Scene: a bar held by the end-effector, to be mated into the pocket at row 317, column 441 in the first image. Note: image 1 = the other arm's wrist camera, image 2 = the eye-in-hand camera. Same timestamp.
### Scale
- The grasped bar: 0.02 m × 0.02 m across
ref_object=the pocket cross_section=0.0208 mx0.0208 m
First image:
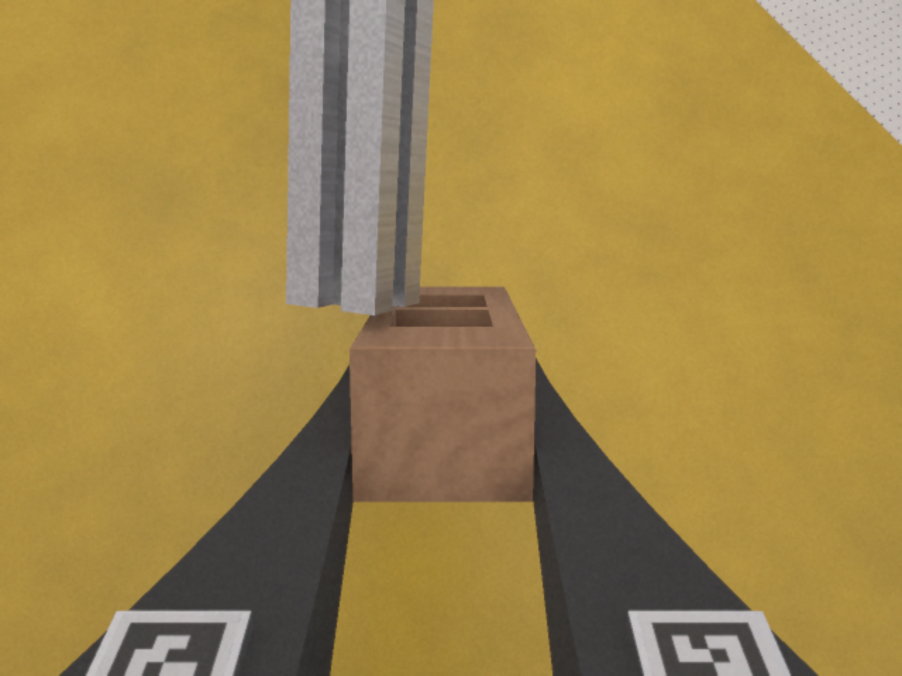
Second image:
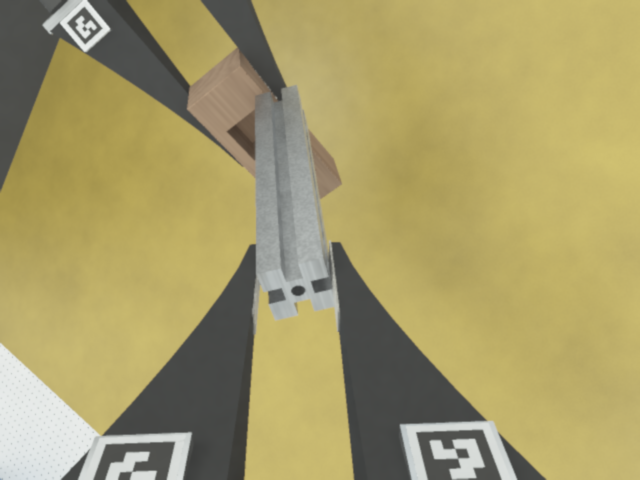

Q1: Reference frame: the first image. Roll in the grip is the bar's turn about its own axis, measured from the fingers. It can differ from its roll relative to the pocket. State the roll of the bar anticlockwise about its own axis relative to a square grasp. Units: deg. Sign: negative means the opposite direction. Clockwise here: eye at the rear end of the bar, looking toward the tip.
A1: 13
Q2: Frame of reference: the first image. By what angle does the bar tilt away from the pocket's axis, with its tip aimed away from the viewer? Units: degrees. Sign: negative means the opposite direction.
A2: 0
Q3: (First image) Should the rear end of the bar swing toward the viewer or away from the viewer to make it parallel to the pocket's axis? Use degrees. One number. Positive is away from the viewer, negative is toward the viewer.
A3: 0
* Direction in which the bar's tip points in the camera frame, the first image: [-0.05, 0.98, 0.19]
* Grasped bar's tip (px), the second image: [281, 109]
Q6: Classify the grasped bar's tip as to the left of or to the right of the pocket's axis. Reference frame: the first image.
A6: Left
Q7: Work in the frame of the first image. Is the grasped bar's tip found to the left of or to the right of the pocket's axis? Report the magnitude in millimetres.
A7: 18 mm left
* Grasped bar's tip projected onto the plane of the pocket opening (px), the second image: [281, 106]
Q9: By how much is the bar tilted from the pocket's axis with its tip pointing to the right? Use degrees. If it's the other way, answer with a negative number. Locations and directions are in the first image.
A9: -3
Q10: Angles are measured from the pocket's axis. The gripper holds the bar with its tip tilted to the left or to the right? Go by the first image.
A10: The tip is tilted to the left.
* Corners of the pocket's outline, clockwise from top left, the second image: [226, 131], [259, 105], [286, 136], [254, 160]
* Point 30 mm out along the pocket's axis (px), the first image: [441, 173]
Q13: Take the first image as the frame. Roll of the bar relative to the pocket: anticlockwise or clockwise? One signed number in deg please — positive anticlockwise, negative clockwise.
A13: -23
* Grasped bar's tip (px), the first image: [354, 303]
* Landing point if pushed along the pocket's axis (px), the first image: [355, 320]
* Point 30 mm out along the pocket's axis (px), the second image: [260, 163]
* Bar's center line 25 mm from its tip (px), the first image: [358, 180]
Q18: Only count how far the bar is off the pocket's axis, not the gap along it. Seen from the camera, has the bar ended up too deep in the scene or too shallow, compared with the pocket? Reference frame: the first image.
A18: Too shallow
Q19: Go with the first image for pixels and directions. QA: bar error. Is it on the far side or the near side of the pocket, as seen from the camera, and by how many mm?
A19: Near side, 2 mm
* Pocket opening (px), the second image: [256, 133]
